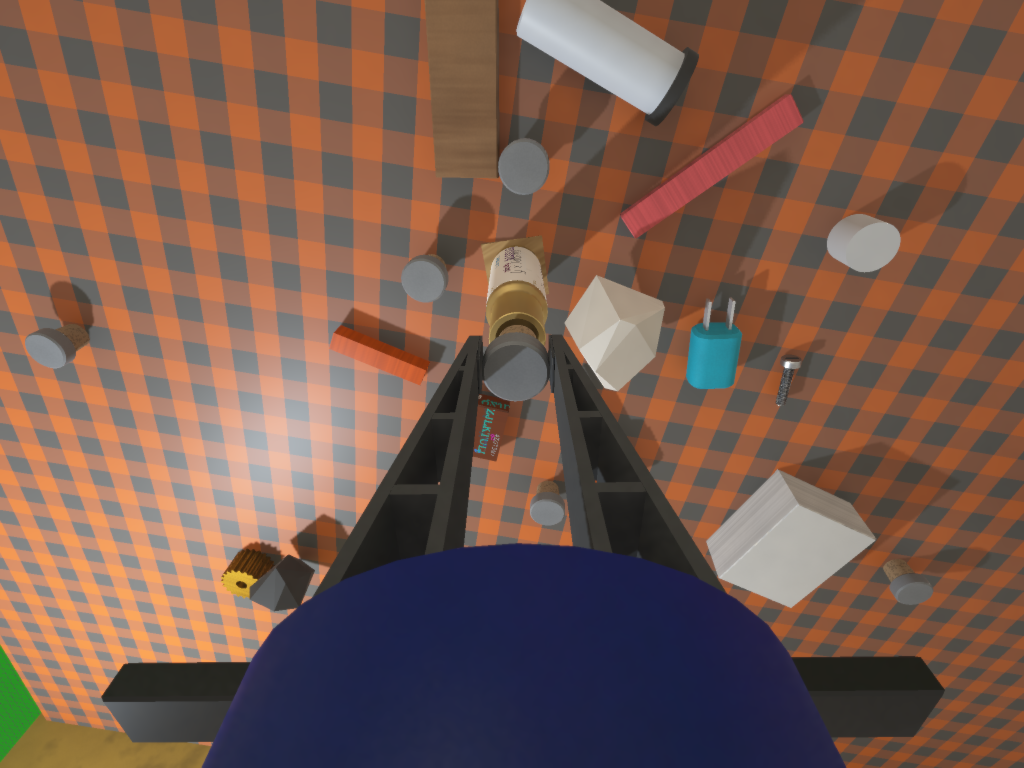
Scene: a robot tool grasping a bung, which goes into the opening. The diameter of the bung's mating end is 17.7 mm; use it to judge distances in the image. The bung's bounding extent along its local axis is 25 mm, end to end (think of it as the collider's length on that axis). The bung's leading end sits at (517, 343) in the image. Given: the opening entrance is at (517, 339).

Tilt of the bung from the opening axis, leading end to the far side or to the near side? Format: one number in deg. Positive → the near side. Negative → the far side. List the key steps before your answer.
If it were straight, the bung would be seen about 25° from end-on
It's seen about 25° from end-on
Its rear end leans 25 - 25 = 0°
Answer: 0

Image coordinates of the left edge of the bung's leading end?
(497, 343)

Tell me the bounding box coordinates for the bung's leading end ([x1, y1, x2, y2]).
[497, 324, 537, 360]

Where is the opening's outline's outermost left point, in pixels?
(495, 339)

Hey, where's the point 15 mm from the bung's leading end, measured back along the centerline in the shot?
(516, 360)

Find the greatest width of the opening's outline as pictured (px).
44

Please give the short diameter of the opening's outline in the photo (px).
40

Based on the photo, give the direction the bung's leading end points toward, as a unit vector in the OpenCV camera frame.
[0.04, -0.50, 0.87]

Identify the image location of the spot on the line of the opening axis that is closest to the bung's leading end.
(517, 343)

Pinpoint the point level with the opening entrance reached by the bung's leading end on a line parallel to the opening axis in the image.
(517, 339)

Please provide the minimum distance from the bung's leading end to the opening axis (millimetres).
0.0
